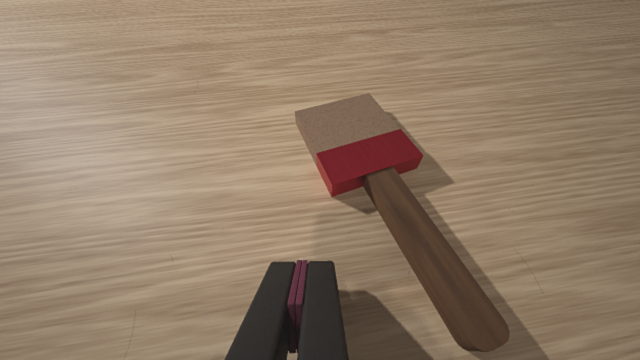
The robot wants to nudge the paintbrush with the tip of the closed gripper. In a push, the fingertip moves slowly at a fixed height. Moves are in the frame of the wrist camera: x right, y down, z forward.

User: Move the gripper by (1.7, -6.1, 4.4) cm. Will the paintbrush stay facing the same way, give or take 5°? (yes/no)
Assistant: no

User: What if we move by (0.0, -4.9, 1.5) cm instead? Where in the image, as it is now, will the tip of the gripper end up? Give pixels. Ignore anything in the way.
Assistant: (304, 174)
